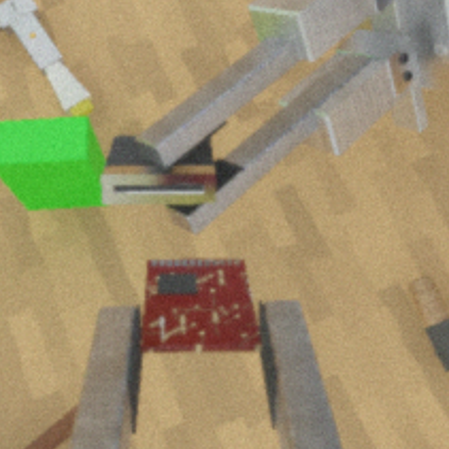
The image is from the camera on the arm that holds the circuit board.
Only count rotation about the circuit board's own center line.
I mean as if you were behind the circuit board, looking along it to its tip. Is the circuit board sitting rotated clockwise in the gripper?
yes

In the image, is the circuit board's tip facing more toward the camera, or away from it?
away
